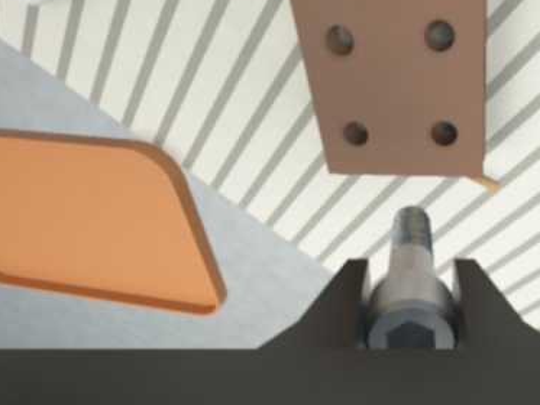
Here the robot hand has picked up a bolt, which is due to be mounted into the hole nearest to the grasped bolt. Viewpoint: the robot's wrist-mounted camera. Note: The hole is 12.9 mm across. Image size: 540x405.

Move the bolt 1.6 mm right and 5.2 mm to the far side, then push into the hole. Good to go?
Not yet. Swing the bolt's back end 7.5 degrees left and 14.4 degrees to the far side, pivoting on its leading end. Then make that move, and guide it straight in.
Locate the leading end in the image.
(411, 222)
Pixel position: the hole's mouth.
(443, 134)
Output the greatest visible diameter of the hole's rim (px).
28
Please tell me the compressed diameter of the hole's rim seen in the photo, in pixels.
25
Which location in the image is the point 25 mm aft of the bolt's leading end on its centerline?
(411, 262)
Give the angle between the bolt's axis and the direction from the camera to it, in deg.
24.8
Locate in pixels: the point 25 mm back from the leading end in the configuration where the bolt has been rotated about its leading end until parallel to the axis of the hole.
(393, 277)
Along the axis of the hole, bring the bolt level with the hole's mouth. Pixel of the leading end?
(443, 123)
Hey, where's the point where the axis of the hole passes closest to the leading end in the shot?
(412, 235)
